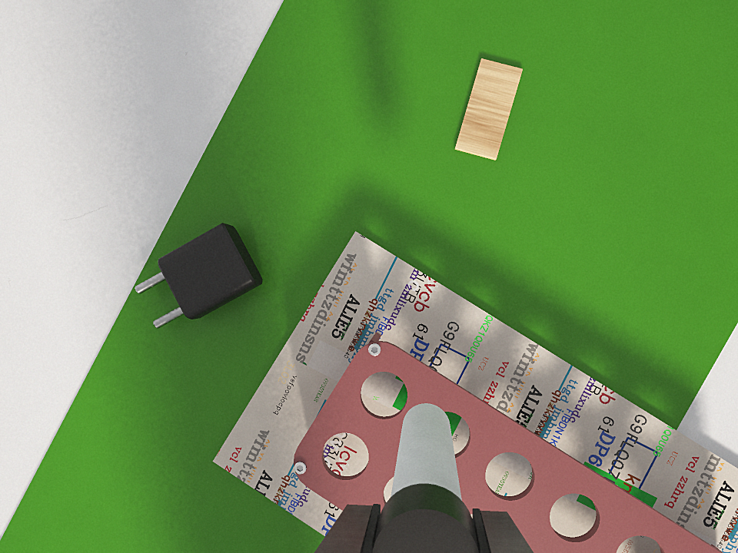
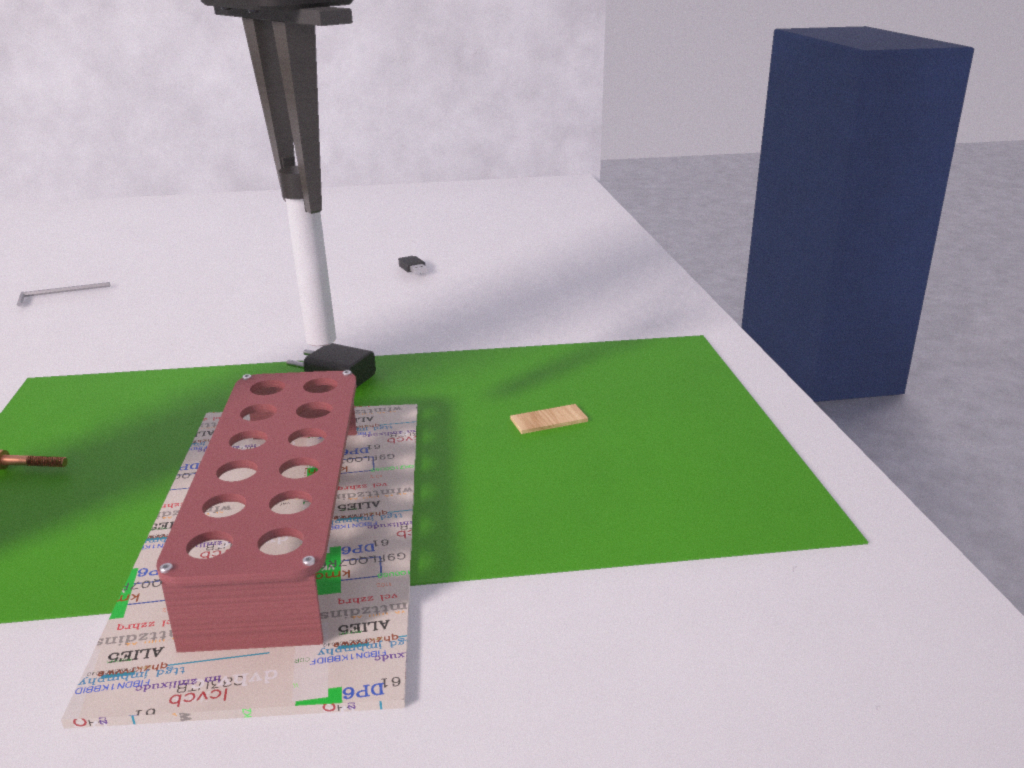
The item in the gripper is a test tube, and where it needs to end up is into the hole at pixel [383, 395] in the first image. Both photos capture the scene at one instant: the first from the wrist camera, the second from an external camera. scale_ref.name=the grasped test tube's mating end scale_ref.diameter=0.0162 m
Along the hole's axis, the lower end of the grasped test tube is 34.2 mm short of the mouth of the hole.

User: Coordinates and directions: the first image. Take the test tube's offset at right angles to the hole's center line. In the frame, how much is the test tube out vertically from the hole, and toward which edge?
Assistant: 3.4 mm, toward the bottom edge

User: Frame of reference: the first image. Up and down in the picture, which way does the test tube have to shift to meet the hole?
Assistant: Up

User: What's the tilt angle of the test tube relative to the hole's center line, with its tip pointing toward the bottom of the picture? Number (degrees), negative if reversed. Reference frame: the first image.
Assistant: -1

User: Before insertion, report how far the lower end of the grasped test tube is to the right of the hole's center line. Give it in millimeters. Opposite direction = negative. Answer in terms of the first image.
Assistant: 16.3

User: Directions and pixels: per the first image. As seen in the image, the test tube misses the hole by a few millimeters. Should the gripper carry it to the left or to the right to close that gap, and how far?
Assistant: To the left, 16.3 mm

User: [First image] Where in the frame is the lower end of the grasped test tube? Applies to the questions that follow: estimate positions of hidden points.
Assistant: [426, 426]

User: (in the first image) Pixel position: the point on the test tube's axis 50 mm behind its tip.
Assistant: [426, 478]

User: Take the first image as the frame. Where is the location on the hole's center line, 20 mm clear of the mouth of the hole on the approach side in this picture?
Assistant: [381, 406]

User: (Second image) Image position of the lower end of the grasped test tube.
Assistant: [321, 341]

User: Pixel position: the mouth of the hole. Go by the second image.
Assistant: [320, 385]

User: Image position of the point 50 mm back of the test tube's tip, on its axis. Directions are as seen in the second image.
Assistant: [309, 251]

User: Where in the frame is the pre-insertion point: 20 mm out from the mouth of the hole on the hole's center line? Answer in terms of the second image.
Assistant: [316, 353]

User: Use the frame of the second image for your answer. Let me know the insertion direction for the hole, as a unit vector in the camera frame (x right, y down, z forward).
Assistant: [0.01, 0.89, 0.45]

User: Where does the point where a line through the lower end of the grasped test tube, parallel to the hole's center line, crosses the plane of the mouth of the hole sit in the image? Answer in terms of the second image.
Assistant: [327, 397]

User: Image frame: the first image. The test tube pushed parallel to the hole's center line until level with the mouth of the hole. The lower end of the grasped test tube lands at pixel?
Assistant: [424, 404]

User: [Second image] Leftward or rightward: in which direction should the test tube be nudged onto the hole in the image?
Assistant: Leftward

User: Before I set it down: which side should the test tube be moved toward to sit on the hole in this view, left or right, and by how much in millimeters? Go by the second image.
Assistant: Left, 3.2 millimeters
